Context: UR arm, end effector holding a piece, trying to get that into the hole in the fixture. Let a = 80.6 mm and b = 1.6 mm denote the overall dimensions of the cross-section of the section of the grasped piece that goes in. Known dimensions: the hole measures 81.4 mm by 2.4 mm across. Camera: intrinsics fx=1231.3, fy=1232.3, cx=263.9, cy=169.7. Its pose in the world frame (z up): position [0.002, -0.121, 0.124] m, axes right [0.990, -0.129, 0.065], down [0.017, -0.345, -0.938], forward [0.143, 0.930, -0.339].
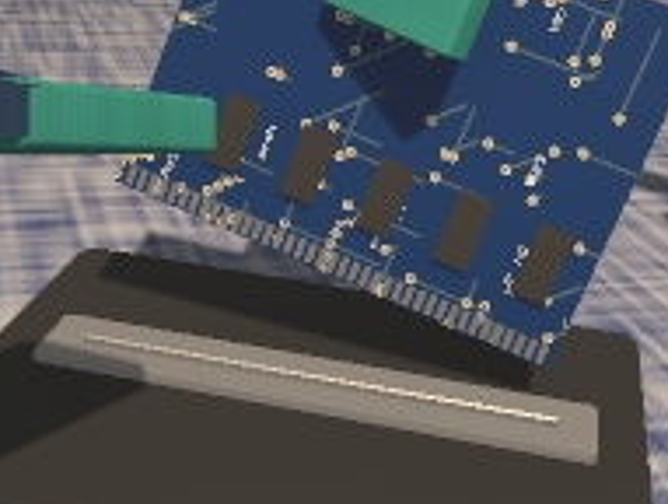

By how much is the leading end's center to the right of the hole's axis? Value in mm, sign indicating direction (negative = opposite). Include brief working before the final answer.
Leading end at (326, 272), hole at (311, 379)
Gap along the axis ≈ 16.3 mm
Pushed straight in, it lands at (318, 356)
Its miss has a component of 5.7 px right
Scale that way ≈ 5.8 px/mm
Offset = 5.7 / 5.8 = 1.0 mm
Answer: 1.0
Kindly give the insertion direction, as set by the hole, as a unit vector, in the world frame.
[0.00, 0.00, -1.00]
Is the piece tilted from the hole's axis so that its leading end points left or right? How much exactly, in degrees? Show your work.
Leading end at (326, 272)
30 mm back along its center line: (393, 111)
If it were straight, that would be at (341, 104)
The difference has a component of 53.2 px right
At about 6.09 px/mm, that's 53.2 / 6.09 = 8.7 mm
Its upper end leans asin(8.7 / 30) = 17° that way, so its leading end points left
Answer: 17 degrees left
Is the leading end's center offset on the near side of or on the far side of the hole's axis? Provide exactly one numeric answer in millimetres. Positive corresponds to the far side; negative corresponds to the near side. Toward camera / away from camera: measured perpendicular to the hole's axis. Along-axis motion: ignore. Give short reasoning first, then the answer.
Leading end at (326, 272), hole at (311, 379)
Gap along the axis ≈ 16.3 mm
Pushed straight in, it lands at (318, 356)
Its miss has a component of 23.1 px to the far side
Scale that way ≈ 2.82 px/mm
Offset = 23.1 / 2.82 = 8.2 mm
Answer: 8.2
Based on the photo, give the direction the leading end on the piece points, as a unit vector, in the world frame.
[-0.32, -0.08, -0.95]
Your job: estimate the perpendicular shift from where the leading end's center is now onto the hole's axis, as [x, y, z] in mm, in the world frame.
[-2.7, -7.8, 0.0]
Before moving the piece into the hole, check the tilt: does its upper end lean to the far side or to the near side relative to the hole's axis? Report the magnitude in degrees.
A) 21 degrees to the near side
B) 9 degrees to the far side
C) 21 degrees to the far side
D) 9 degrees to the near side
B
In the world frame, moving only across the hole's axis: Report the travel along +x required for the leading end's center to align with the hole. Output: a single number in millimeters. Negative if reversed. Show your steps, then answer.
Move right ≈ -1.0 mm, along [0.98, -0.21, 0.00]
Move to the far side ≈ -8.2 mm, along [0.21, 0.98, 0.00]
x: -1.0 × 0.98 + -8.2 × 0.21 = -2.7 mm
Answer: -2.7
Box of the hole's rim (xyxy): [89, 336, 548, 425]
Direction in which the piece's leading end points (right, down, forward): [-0.36, 0.91, 0.20]
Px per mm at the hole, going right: 5.9
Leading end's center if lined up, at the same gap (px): (318, 292)
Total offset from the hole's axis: 8.3 mm
